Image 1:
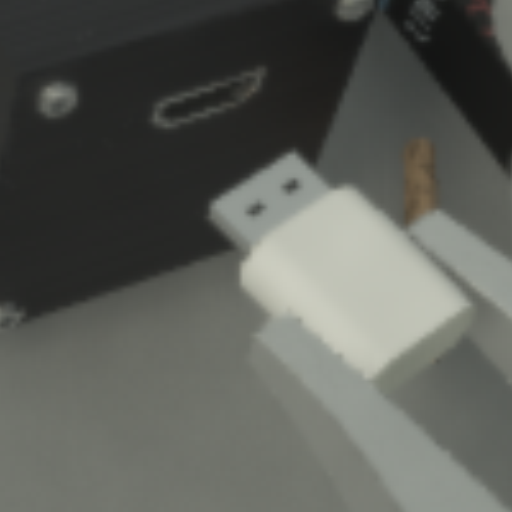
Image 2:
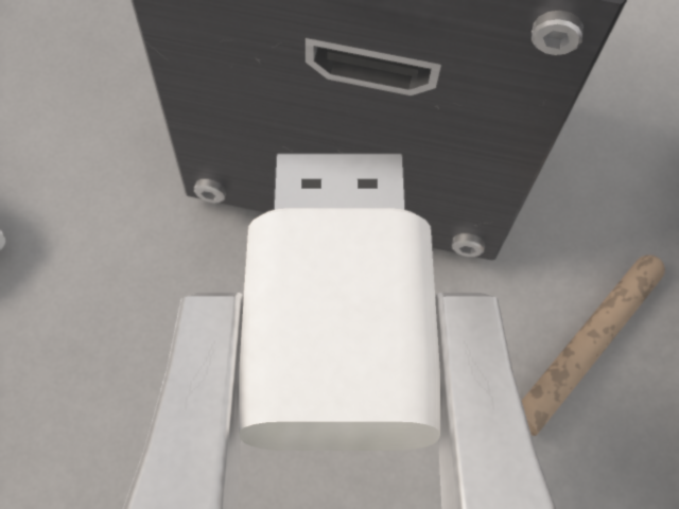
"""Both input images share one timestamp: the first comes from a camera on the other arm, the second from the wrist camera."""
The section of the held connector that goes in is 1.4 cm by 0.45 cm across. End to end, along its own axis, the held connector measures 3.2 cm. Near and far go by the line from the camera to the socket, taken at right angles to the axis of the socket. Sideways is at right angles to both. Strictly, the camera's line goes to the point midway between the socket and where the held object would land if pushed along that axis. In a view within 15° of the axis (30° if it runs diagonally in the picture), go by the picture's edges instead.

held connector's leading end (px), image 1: (248, 186)
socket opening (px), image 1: (207, 100)
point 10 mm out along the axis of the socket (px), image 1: (244, 159)
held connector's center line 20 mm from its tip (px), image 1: (354, 291)
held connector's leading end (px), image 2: (339, 164)
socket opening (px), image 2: (371, 69)
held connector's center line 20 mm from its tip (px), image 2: (339, 322)
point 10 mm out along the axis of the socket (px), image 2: (354, 136)
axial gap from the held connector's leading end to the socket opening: 13.4 mm
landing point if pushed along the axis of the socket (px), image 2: (362, 74)
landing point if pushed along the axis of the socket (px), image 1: (199, 107)

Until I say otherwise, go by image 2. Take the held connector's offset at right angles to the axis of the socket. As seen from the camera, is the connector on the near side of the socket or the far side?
far

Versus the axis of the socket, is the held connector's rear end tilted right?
yes

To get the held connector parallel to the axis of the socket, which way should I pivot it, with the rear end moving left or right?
left

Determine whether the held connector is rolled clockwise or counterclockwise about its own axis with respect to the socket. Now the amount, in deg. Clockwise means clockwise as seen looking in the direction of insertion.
3 degrees counterclockwise

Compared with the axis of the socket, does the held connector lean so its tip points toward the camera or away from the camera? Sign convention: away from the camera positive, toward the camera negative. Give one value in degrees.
+5

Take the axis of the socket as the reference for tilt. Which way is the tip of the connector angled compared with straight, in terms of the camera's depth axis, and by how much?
Away from the camera, 5°

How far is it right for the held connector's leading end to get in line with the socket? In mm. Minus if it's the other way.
+0.8

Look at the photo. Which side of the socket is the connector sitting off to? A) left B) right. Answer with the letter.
A

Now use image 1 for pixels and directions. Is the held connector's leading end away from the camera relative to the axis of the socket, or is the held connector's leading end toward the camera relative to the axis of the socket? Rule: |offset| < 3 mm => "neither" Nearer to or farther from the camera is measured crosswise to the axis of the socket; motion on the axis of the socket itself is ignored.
neither

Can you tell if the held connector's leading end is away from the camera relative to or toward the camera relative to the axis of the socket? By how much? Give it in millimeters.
0.6 mm away
